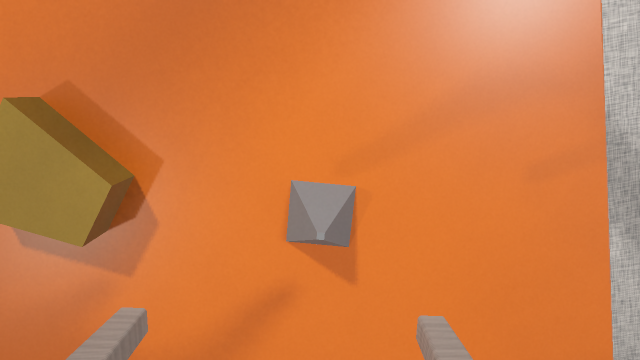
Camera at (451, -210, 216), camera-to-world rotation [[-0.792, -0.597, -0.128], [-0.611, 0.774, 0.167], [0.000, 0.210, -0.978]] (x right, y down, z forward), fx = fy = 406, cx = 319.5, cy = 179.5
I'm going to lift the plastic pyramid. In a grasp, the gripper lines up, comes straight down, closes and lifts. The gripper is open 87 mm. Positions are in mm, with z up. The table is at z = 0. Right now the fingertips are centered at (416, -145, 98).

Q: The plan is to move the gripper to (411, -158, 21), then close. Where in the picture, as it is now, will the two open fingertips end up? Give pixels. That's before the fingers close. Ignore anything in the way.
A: (233, 224) and (406, 229)

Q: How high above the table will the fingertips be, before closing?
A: 21 mm

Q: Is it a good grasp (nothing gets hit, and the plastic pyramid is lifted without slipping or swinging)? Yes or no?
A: Yes
